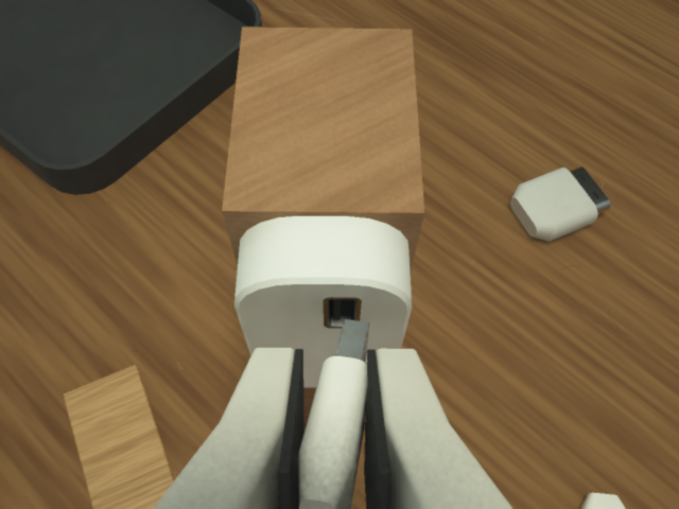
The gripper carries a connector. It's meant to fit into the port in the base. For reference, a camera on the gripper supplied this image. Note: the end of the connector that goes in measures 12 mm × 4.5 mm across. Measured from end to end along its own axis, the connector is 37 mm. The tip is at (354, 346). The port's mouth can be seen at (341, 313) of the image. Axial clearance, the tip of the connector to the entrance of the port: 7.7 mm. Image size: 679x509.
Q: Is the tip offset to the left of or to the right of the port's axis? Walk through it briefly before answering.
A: Tip at (354, 346), port at (341, 313)
Gap along the axis ≈ 7.7 mm
Pushed straight in, it lands at (354, 307)
Its miss has a component of 12.8 px right
Scale that way ≈ 5.35 px/mm
Offset = 12.8 / 5.35 = 2.4 mm
Answer: Right

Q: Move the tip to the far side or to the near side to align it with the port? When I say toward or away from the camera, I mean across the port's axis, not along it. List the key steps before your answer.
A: Tip at (354, 346), port at (341, 313)
Gap along the axis ≈ 7.7 mm
Pushed straight in, it lands at (354, 307)
Its miss has a component of 6.3 px to the near side
Scale that way ≈ 2.17 px/mm
Offset = 6.3 / 2.17 = 2.9 mm
Answer: Far side

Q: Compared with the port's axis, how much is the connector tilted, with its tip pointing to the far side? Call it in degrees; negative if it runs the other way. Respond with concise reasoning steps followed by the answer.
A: If it were straight, the connector would be seen about 69° from end-on
It's seen about 40° from end-on
Its rear end leans 69 - 40 = 29° to the near side, so its tip points to the far side
Answer: 29

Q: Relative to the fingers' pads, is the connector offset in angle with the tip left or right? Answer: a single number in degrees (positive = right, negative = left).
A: 9

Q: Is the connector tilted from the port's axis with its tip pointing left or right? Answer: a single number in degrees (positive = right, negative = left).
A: 8

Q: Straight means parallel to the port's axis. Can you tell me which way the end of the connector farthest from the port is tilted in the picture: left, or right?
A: Left

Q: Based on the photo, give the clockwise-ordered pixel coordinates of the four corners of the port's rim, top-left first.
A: (328, 299), (356, 299), (354, 326), (328, 326)

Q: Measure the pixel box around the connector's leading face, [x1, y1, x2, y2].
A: [340, 318, 370, 373]

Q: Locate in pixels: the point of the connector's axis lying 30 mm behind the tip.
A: (325, 482)

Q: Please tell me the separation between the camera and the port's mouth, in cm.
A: 12.1 cm

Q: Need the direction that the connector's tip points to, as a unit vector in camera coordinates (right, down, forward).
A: [0.15, -0.52, 0.84]
